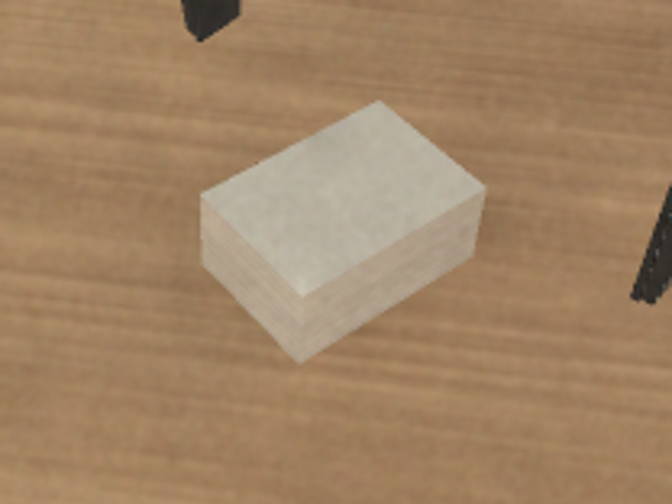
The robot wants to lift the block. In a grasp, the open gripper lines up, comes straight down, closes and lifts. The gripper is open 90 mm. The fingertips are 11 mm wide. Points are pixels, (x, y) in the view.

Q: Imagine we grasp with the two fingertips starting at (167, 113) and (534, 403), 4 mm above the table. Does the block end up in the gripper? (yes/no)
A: yes
